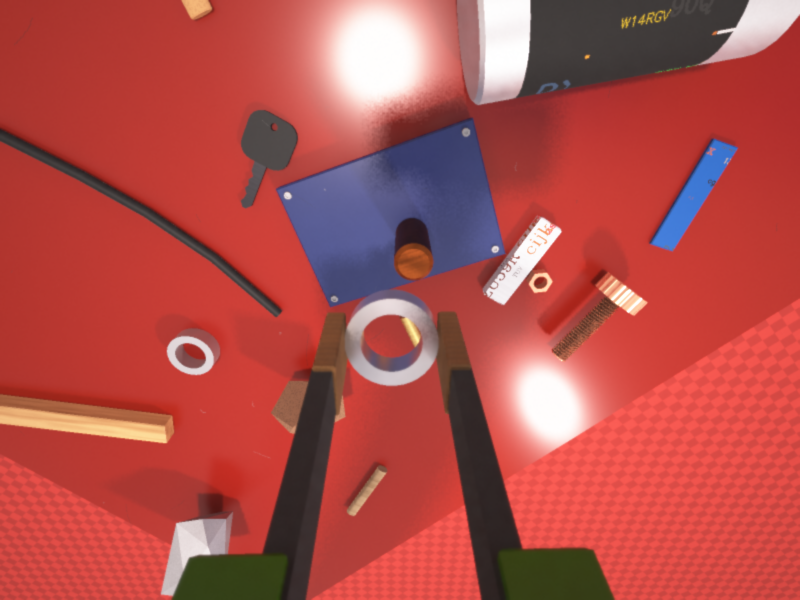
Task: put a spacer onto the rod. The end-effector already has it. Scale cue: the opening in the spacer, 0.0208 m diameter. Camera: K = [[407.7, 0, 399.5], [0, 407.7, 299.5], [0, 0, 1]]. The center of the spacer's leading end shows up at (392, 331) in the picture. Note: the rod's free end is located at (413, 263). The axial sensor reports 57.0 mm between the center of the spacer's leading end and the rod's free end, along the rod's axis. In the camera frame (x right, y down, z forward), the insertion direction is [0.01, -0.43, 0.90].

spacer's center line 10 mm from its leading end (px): (391, 342)
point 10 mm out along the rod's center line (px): (414, 271)
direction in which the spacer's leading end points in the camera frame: [0.00, -0.31, 0.95]
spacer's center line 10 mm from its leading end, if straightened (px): (391, 346)
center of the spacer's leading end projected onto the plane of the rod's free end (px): (395, 271)

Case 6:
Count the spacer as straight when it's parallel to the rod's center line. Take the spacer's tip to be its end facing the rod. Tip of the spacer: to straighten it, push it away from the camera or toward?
Toward

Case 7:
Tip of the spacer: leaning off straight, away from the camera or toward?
Away

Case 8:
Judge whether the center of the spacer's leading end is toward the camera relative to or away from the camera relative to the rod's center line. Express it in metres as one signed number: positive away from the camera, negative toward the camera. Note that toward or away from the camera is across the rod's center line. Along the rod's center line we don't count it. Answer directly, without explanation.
0.004

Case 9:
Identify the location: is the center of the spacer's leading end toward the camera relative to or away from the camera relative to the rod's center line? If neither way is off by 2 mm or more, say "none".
away

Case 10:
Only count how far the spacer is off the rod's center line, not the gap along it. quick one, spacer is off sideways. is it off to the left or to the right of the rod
to the left

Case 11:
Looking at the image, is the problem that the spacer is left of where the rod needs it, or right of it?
It's left of it.
